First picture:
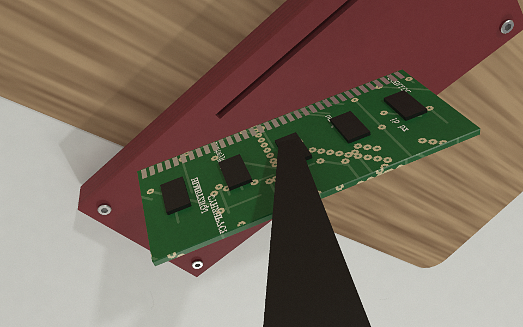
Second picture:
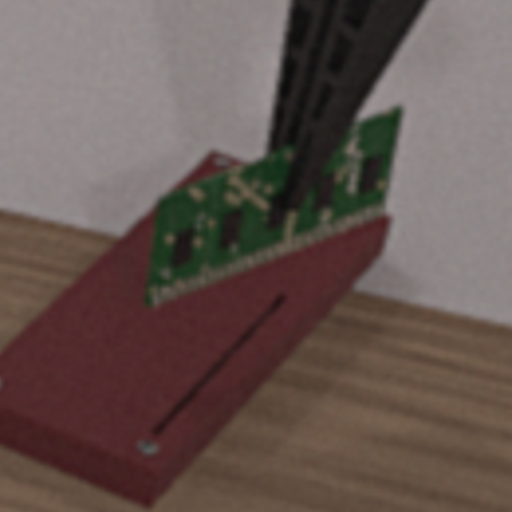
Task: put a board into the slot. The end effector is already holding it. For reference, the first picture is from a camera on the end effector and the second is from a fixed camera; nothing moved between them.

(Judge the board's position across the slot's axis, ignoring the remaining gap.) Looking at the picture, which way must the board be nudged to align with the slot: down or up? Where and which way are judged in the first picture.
Up
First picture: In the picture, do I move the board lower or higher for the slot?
Move it higher in the picture.
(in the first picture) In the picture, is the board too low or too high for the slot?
It's too low in the picture.
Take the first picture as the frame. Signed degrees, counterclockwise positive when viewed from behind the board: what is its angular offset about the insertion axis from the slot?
-26
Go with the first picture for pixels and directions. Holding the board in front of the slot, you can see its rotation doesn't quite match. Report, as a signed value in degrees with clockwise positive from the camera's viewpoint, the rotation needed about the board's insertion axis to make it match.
-26 degrees
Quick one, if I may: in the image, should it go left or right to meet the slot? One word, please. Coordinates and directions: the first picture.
right
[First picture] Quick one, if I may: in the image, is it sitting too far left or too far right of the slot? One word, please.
left
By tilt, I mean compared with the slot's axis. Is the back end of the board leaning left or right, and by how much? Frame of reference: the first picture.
Right, 5°
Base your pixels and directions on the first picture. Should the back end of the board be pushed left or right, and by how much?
Left, 5°
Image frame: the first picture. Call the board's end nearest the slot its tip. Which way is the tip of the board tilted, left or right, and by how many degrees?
Left, 5 degrees
